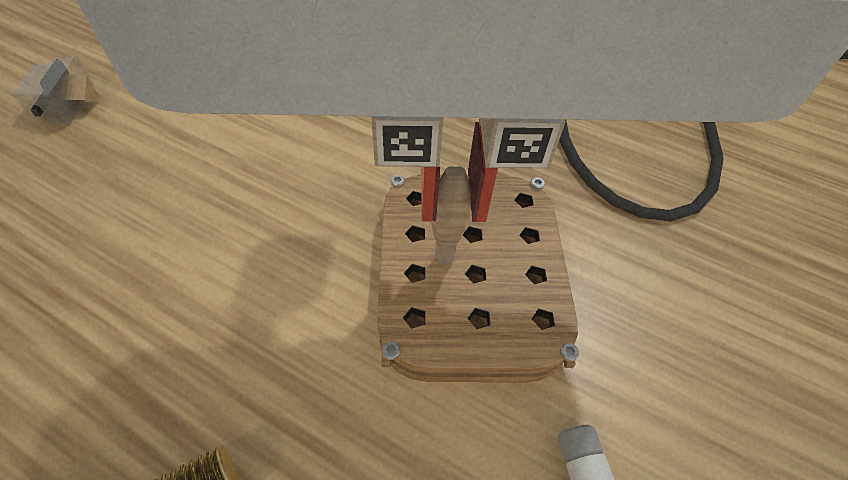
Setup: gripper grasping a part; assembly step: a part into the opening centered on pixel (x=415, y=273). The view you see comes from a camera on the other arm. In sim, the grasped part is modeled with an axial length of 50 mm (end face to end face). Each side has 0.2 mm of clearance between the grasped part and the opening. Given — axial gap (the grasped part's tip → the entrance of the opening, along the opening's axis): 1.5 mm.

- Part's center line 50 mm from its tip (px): (455, 171)
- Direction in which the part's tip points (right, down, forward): [-0.02, 0.54, 0.84]
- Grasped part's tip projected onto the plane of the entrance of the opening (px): (444, 258)
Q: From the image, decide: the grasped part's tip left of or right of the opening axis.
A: Right
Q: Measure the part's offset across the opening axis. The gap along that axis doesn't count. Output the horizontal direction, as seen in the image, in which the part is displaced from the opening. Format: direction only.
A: right
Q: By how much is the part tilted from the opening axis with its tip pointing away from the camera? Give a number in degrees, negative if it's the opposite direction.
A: 3.1
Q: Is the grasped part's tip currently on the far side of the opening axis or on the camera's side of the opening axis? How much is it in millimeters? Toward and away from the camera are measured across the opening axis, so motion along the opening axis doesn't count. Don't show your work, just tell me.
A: Far side, 7.6 mm
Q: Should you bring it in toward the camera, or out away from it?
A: In toward the camera
